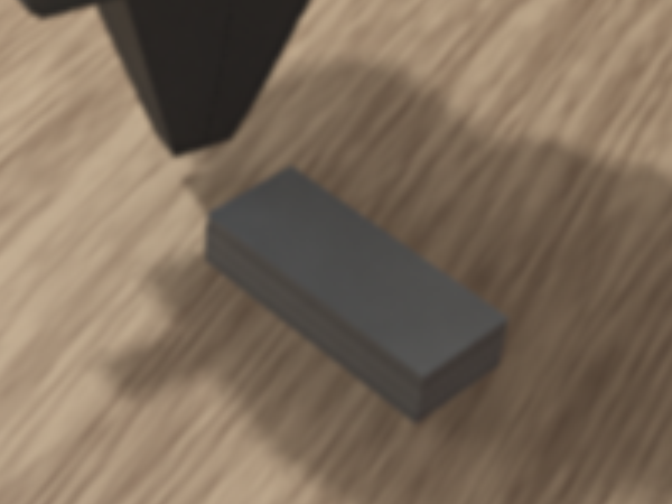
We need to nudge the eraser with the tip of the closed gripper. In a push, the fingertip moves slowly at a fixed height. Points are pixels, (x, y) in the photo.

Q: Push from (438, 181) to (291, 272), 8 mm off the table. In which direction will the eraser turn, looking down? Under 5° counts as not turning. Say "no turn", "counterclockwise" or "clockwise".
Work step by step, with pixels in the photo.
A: In the photo, it goes mostly left.
The center of mass is at (350, 288). Projected to the push's height, it's at (350, 283).
The push's line passes above the center of mass.
Pushing left, above the center of mass, turns it counterclockwise.
Answer: counterclockwise
